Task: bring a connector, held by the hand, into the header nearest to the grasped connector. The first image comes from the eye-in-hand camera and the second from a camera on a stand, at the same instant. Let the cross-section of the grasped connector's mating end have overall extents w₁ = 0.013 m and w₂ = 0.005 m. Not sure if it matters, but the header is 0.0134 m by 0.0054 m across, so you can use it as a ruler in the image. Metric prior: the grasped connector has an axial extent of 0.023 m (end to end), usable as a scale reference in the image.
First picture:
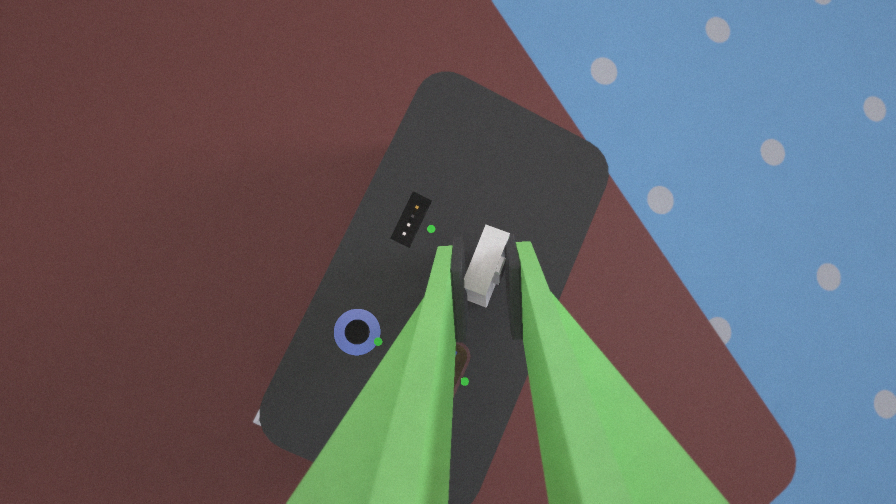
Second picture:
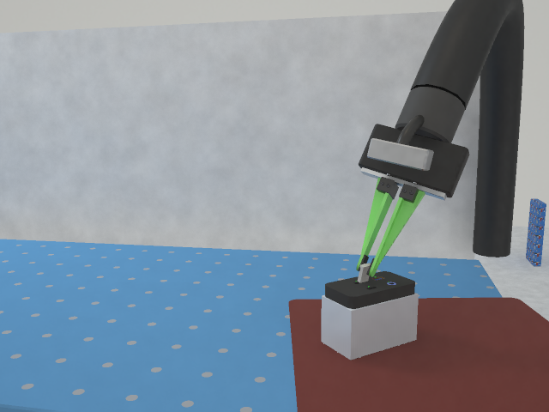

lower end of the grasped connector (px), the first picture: [486, 280]
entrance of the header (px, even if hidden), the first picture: [494, 259]
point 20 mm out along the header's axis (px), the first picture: [517, 250]
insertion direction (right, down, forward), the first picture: [-0.17, 0.12, 0.98]
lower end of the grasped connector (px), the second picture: [362, 281]
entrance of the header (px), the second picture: [359, 282]
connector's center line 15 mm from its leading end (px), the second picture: [365, 270]
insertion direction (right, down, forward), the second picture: [0.01, 0.98, 0.19]
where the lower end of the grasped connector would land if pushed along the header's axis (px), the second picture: [362, 281]
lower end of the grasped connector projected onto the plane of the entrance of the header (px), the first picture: [485, 280]

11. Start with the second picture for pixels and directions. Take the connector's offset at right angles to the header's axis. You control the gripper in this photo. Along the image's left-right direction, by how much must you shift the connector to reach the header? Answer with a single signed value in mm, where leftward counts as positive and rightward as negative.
+4.3 mm

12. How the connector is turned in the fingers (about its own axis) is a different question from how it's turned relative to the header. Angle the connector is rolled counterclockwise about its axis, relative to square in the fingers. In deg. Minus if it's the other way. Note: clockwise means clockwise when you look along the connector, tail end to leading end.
-24.1

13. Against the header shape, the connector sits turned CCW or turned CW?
CCW

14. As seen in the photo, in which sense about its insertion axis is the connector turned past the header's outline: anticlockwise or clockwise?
anticlockwise

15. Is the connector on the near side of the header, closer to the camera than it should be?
No

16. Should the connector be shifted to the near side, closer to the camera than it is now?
Yes

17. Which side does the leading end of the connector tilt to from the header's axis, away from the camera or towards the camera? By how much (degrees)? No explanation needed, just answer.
12.6° away

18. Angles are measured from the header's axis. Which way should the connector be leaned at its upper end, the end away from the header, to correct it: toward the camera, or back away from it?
Back away from it
